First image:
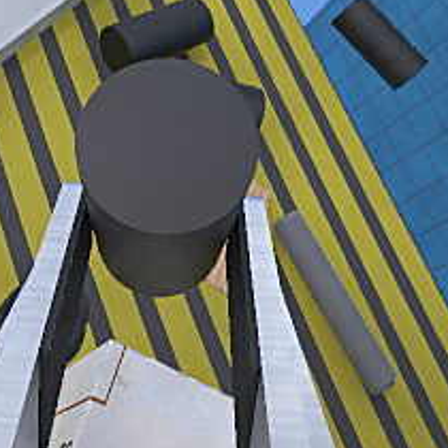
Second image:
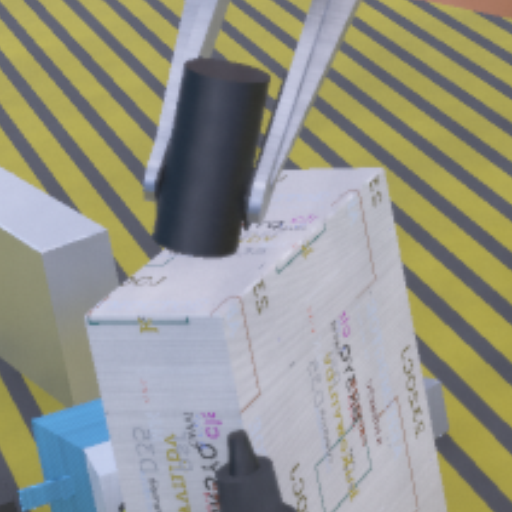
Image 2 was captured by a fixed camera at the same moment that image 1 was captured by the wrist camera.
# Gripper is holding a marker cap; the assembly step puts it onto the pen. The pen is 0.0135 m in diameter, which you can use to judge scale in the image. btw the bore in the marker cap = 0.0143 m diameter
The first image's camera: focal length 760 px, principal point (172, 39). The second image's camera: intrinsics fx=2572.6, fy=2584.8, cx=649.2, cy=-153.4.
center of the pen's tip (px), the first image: (70, 298)
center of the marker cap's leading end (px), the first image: (160, 231)
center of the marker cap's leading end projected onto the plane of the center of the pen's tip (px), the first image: (75, 304)
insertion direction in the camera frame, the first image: [-0.38, 0.51, 0.77]
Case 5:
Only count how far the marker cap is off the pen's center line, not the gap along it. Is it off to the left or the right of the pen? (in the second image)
left
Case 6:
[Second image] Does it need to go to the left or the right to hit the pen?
right
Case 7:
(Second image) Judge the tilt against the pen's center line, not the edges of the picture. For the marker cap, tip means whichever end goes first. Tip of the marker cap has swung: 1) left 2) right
1
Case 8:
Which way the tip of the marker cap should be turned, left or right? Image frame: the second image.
It should be turned to the right.
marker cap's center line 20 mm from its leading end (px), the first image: (163, 191)
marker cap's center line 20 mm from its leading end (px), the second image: (212, 150)
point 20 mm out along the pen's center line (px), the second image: (219, 346)
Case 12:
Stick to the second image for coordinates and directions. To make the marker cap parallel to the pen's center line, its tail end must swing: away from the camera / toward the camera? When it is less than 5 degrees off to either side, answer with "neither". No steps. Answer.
neither
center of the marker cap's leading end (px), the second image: (195, 244)
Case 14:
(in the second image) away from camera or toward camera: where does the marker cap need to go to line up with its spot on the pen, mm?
toward camera, 1.1 mm
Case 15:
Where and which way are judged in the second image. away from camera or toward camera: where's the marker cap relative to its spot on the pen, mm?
away from camera, 1.1 mm
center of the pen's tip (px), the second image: (237, 434)
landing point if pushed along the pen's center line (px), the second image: (233, 432)
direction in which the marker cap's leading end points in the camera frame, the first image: [-0.03, 0.46, 0.89]
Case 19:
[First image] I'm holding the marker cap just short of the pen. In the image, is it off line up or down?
down
